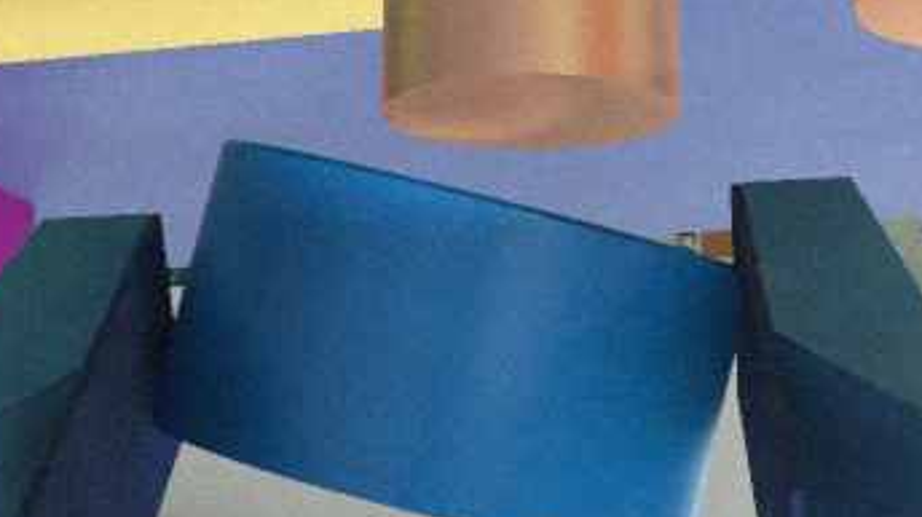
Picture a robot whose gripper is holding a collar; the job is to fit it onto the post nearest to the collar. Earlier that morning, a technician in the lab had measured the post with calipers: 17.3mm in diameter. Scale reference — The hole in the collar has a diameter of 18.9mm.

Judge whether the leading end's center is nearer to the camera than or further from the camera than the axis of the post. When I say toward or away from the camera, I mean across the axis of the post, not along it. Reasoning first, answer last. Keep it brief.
Leading end at x=489, y=207, post at x=531, y=114
Gap along the axis ≈ 6.0 mm
Pushed straight on, it lands at x=489, y=102
Its miss has a component of 12.0 px nearer to the camera
Scale that way ≈ 4.49 px/mm
Offset = 12.0 / 4.49 = 2.7 mm
Answer: nearer
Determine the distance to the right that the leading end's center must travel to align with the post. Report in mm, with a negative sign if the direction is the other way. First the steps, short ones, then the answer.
Leading end at x=489, y=207, post at x=531, y=114
Gap along the axis ≈ 6.0 mm
Pushed straight on, it lands at x=489, y=102
Its miss has a component of 42.1 px to the left
Scale that way ≈ 17.64 px/mm
Offset = 42.1 / 17.64 = 2.4 mm
Answer: 2.4
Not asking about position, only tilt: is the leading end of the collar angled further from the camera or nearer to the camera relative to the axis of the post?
nearer
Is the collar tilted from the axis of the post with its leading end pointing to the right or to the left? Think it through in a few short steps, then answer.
Leading end at x=489, y=207
10 mm back along its center line: x=443, y=384
If it were straight, that would be at x=488, y=389
The difference has a component of 45.1 px to the left
At about 18.41 px/mm, that's 45.1 / 18.41 = 2.4 mm
Its rear end leans asin(2.4 / 10) = 14° that way, so its leading end points to the right
Answer: right
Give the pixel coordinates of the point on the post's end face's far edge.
x=530, y=149
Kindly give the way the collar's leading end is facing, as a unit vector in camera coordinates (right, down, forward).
[0.24, -0.96, 0.12]
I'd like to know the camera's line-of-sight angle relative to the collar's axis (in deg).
88°
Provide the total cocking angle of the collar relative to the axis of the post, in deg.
17°
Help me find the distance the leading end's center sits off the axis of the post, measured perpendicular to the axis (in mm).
3.6 mm
